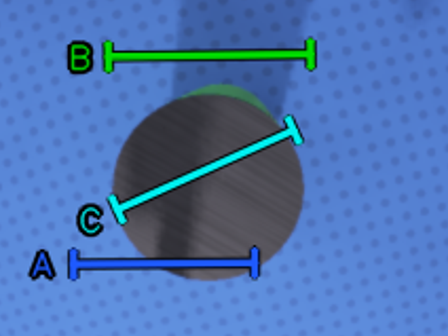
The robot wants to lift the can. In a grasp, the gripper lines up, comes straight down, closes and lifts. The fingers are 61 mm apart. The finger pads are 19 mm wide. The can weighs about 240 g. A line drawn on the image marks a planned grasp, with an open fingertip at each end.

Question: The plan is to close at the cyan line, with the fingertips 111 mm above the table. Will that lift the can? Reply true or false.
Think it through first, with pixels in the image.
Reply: Open fingertips: [117, 209] and [293, 130]
Way in: clear.
The fingers overlap it by 23 mm from their tips.
Width at the pads: 52 mm
Once gripped, the pads press on it head-on.
Weight: about 240 g
Center of mass: [216, 155], 3 mm horizontally from the middle of where it's gripped
The pads can hold that.
Answer: true
